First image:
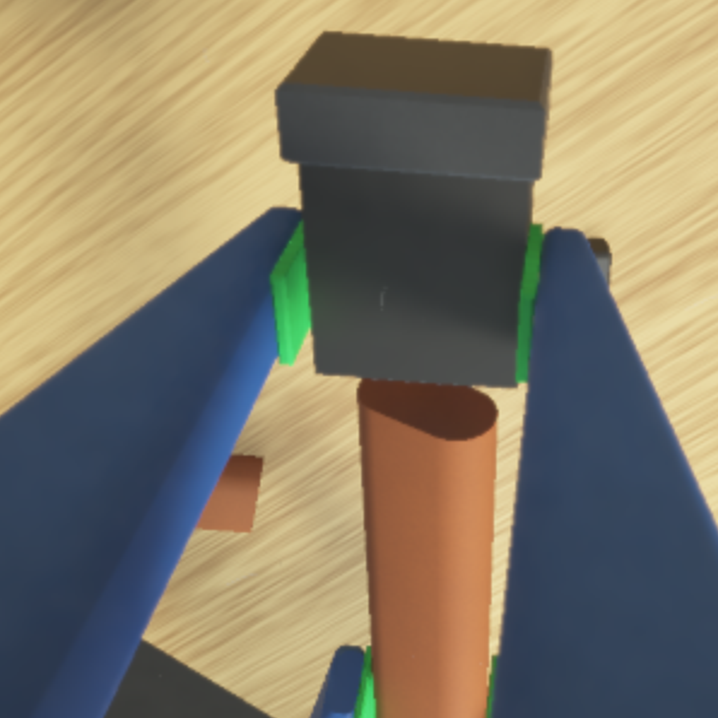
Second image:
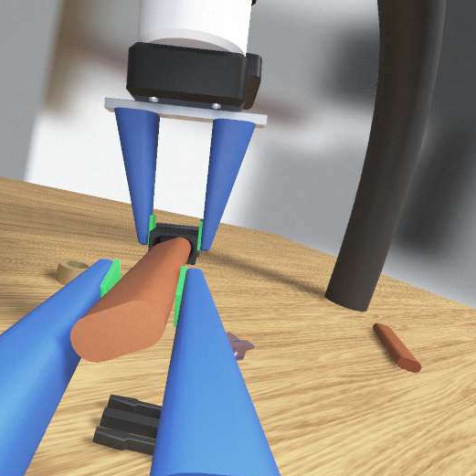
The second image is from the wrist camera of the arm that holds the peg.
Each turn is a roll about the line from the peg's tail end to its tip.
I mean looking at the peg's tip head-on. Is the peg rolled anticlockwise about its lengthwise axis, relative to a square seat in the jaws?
No
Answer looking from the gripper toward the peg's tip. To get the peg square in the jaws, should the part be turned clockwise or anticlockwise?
Clockwise
